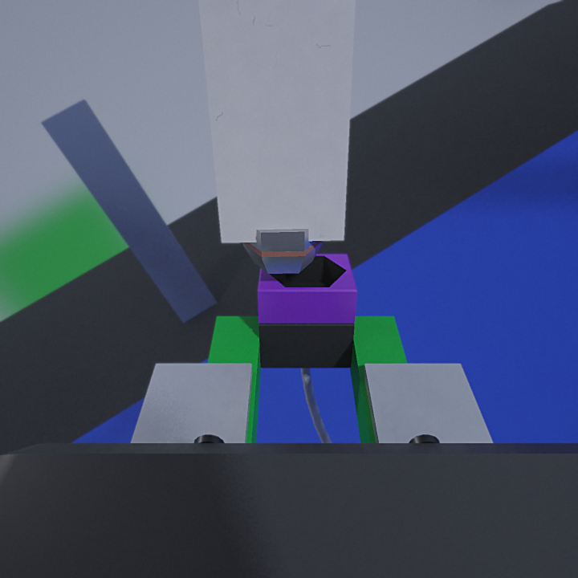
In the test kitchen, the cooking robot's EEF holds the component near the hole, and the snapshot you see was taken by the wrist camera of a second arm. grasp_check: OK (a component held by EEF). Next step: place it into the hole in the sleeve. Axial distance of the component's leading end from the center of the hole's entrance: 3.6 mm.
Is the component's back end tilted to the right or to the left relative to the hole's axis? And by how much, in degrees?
1° left

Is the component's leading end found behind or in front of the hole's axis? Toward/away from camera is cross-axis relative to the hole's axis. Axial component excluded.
In front

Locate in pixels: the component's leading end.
(283,262)

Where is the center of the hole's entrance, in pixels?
(306,270)

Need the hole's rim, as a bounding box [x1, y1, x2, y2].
[267, 255, 344, 287]

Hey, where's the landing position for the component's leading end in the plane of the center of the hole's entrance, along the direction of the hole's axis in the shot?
(283,275)

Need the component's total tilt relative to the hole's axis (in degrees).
1
